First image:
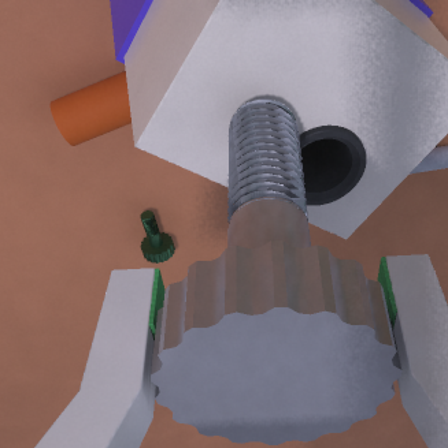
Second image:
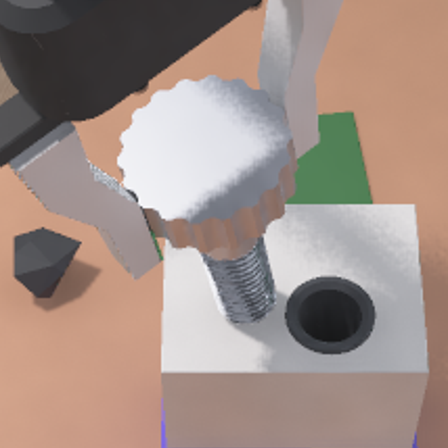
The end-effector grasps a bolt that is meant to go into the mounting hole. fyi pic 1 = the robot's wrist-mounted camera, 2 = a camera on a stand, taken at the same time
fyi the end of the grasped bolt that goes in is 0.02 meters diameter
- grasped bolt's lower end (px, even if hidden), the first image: (263, 128)
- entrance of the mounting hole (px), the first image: (323, 170)
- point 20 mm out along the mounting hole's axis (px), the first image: (340, 211)
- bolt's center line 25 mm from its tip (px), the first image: (266, 182)
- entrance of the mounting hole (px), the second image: (330, 312)
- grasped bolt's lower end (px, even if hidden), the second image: (247, 299)
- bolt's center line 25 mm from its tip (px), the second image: (236, 261)
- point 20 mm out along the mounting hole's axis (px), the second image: (334, 277)
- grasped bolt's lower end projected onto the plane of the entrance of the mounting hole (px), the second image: (246, 302)
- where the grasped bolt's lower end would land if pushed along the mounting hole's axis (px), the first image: (262, 124)
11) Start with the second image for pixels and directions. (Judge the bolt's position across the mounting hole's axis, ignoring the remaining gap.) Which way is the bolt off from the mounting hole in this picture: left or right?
left
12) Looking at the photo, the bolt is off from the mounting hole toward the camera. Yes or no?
No
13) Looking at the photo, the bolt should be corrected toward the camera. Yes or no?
Yes
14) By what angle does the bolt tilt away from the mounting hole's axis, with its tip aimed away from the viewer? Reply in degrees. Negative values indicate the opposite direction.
+6.1
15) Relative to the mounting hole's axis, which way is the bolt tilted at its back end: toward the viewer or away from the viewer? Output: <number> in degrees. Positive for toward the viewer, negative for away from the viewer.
+6.1
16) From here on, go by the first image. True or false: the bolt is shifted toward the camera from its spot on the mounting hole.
True
